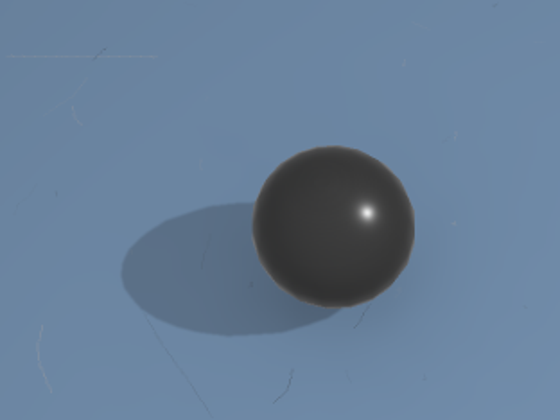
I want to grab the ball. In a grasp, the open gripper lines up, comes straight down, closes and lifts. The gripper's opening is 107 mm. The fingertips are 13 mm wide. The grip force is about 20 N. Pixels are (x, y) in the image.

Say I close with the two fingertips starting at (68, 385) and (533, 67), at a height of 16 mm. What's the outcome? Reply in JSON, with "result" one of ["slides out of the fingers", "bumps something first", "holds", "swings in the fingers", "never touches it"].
{"result": "holds"}
